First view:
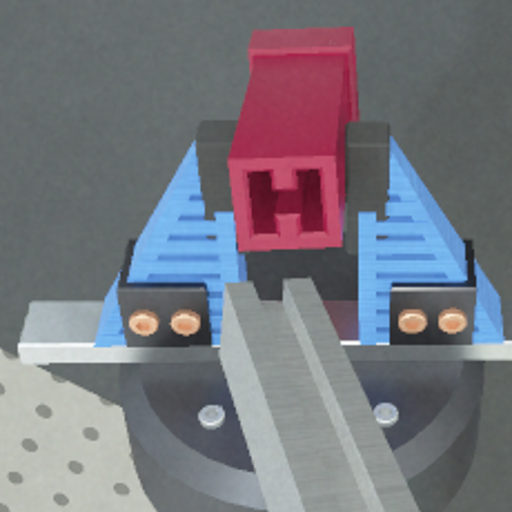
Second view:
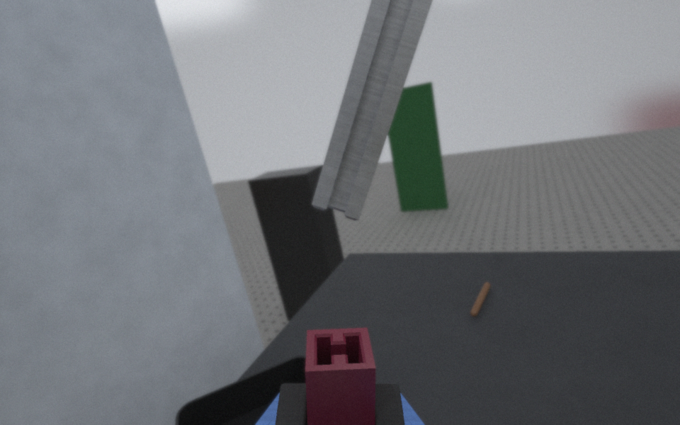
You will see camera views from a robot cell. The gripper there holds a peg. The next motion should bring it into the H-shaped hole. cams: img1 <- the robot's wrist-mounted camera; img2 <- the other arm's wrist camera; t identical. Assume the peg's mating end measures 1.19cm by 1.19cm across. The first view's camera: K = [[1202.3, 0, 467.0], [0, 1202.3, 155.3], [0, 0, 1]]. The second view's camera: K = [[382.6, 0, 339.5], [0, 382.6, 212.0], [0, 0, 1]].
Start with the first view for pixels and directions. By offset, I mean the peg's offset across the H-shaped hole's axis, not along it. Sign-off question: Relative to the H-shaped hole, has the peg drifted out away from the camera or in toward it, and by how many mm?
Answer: In toward the camera, 3.8 mm
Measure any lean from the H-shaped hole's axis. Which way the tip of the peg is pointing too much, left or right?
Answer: It points too much to the left.
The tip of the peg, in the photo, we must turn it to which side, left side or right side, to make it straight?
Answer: right
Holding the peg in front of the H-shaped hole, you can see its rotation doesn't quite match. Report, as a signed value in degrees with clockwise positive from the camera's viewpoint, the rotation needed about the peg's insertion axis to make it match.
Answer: -9.7 degrees
